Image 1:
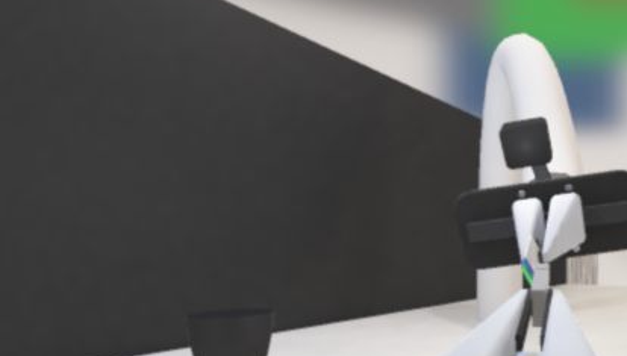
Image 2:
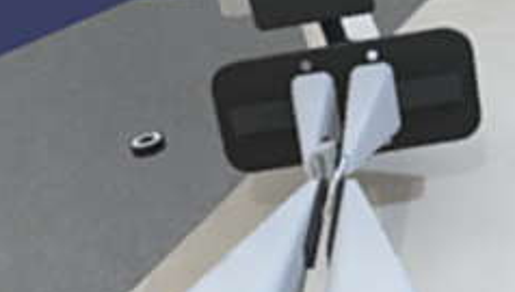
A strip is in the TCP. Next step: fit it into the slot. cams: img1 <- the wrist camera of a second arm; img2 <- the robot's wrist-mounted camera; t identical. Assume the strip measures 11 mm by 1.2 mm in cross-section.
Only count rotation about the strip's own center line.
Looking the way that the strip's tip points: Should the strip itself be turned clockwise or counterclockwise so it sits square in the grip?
Counterclockwise
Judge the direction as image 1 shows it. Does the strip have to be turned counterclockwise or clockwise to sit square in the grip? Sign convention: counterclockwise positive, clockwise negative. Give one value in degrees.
-19
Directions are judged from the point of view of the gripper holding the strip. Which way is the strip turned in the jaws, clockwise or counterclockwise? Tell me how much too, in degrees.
19 deg clockwise
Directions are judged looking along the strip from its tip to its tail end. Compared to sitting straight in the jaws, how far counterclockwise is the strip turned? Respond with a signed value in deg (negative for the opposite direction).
19
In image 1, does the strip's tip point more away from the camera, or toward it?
Toward
